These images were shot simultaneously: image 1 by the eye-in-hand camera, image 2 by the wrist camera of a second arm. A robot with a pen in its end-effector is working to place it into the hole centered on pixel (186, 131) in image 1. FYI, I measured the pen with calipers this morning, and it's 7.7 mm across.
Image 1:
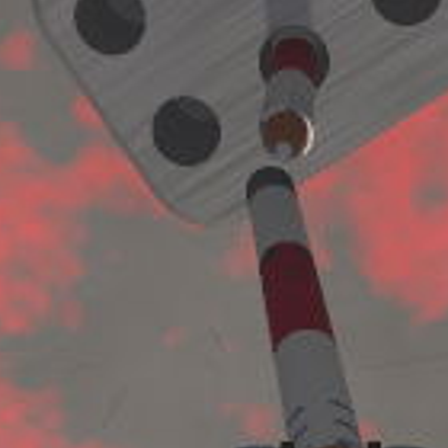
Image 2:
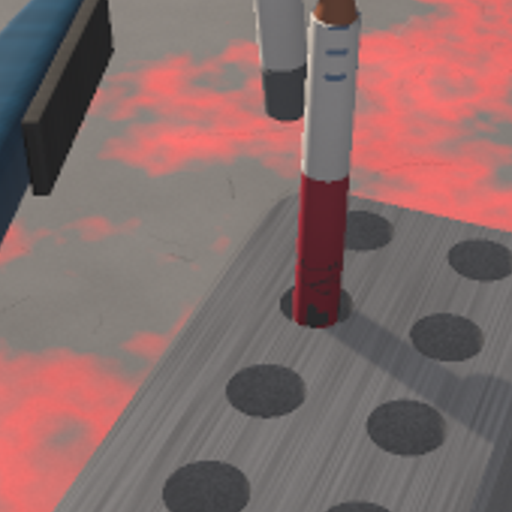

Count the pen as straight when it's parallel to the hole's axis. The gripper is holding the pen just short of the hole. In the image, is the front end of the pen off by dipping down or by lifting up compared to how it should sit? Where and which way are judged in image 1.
up
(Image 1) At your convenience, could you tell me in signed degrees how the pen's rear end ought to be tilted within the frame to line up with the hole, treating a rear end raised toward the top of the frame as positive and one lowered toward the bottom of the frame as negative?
+3.2°
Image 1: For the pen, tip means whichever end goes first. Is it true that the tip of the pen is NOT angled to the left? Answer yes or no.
no
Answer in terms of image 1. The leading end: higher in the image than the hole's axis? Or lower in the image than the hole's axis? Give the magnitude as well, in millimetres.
2.3 mm lower
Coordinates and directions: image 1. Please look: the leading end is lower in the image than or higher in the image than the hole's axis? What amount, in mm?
2.3 mm lower
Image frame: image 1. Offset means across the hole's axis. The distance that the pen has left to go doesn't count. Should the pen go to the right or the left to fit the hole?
It should go to the left.
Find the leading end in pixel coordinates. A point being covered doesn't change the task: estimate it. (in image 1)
[269, 188]
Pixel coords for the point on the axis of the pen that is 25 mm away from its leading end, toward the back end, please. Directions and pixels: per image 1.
[281, 243]
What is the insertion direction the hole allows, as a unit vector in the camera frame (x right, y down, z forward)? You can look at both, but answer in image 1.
[0.00, -0.46, 0.89]
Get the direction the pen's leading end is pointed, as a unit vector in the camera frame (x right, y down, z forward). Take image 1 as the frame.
[-0.11, -0.50, 0.86]
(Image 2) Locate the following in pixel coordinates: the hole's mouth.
[360, 230]
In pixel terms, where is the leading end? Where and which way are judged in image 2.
[288, 112]
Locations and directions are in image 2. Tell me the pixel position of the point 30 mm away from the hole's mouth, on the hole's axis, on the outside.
[371, 85]
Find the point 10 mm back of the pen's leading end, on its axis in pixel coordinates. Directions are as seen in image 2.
[284, 60]
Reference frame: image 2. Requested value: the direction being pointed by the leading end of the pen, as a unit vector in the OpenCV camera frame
[0.01, 0.87, 0.50]
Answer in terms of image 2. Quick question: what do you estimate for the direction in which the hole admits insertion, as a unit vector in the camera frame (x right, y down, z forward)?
[-0.10, 0.88, 0.47]
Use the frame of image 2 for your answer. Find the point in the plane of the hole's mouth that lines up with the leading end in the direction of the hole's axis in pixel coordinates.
[281, 255]
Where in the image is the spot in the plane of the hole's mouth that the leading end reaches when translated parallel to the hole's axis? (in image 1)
[275, 144]
